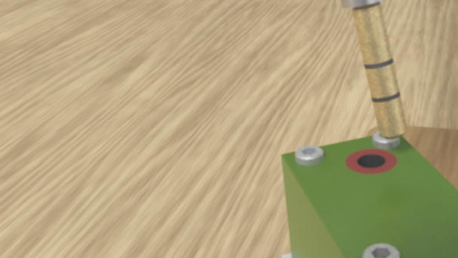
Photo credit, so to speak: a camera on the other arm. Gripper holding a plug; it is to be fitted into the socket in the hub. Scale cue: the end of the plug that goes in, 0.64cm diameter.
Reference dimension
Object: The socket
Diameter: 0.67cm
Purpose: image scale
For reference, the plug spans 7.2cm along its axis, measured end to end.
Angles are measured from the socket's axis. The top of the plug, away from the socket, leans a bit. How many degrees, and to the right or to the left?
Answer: 11° to the left
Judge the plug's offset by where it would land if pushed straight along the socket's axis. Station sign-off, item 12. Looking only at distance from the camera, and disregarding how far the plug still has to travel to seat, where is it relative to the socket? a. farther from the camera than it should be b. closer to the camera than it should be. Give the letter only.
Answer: b
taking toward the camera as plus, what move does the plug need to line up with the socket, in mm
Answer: -3 mm
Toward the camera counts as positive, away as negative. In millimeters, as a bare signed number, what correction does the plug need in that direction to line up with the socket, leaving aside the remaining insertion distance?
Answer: -3
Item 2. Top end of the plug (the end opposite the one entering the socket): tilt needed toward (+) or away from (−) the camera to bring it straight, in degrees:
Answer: 7°
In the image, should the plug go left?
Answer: Yes
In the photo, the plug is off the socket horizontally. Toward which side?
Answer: The right side
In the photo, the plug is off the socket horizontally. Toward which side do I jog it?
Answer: The left side
